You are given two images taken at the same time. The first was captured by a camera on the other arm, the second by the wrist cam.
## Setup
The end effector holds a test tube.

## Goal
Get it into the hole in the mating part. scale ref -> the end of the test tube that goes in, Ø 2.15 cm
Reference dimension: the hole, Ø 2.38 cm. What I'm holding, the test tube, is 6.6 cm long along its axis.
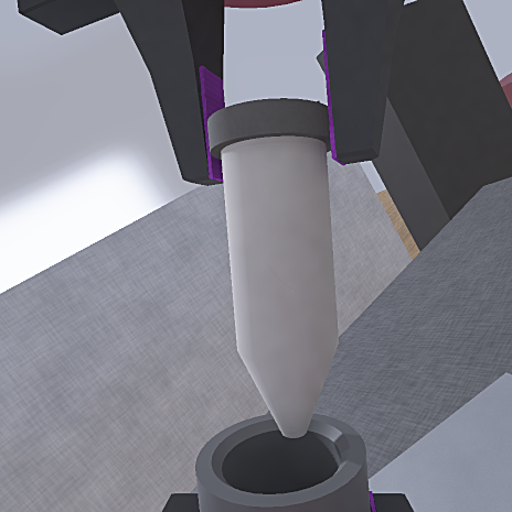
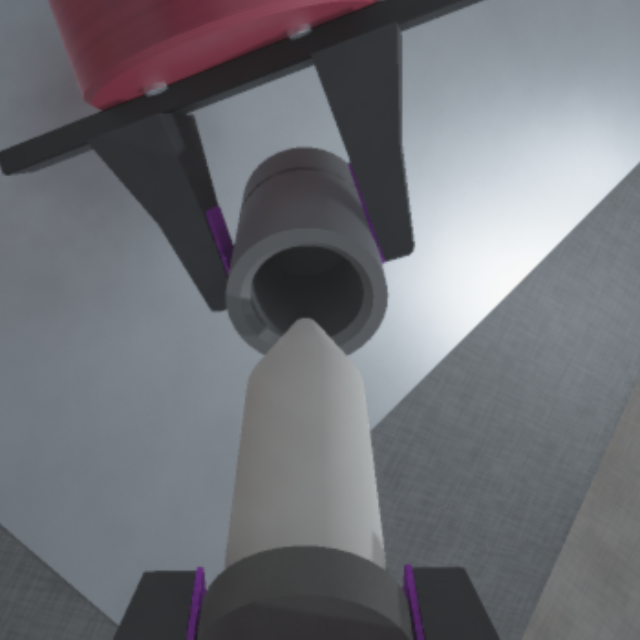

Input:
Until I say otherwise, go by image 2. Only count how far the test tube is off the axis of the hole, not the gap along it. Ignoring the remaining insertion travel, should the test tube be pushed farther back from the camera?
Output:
No.
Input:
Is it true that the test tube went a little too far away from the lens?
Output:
Yes
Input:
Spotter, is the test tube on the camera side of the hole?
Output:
No
